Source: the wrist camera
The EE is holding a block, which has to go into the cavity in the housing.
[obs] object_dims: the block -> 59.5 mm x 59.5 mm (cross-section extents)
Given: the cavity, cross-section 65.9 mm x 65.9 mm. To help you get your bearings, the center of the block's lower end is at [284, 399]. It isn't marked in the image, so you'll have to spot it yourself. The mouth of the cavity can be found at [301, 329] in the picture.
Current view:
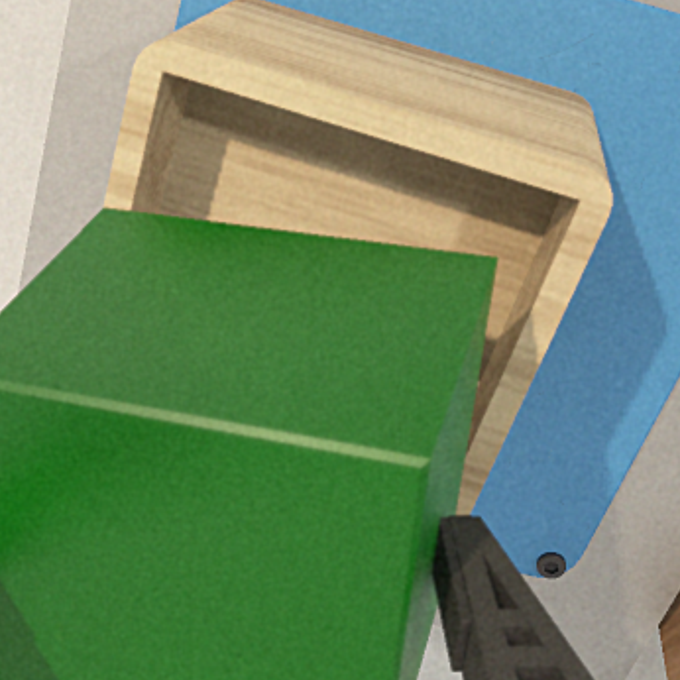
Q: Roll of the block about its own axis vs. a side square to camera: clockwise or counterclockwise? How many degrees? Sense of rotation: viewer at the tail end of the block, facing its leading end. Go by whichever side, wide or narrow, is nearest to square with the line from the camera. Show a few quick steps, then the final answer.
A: Across its leading end, its midline runs from [119, 371] to [464, 430]
Square to the camera, that would run from [128, 317] to [443, 483]
So it's rolled about 21° counterclockwise
=> Counterclockwise, 21°

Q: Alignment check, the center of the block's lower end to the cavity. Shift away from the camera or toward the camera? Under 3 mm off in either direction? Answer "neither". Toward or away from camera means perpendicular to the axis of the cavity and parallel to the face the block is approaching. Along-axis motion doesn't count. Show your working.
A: Leading end at [284, 399], cavity at [301, 329]
Gap along the axis ≈ 10.0 mm
Pushed straight in, it lands at [294, 376]
Its miss has a component of 45.5 px away from the camera
Scale that way ≈ 5.54 px/mm
Offset = 45.5 / 5.54 = 8.2 mm
=> Toward

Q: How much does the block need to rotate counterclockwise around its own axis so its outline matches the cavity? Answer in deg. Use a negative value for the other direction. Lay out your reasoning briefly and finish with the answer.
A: Across its leading end, its midline runs from [119, 371] to [464, 430]
Matched to the cavity, that would run from [122, 338] to [454, 463]
So it's rolled about 13° counterclockwise
=> -13

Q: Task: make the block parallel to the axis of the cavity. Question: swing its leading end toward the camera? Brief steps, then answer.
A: Leading end at [284, 399]
50 mm back along its center line: [179, 594]
If it were straight, that would be at [214, 557]
The difference has a component of 52.4 px away from the camera
At about 6.3 px/mm, that's 52.4 / 6.3 = 8.3 mm
Its tail end leans asin(8.3 / 50) = 10° that way, so its leading end points toward the camera
=> No

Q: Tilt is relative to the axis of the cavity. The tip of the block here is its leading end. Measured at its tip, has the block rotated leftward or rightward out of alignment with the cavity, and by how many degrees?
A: Rightward, 2°
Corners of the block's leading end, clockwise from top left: [110, 210], [492, 259], [441, 571], [127, 505]
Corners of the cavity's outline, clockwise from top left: [162, 70], [580, 200], [422, 553], [79, 432]
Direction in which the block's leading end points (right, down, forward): [0.37, -0.58, 0.72]
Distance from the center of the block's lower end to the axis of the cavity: 8.5 mm
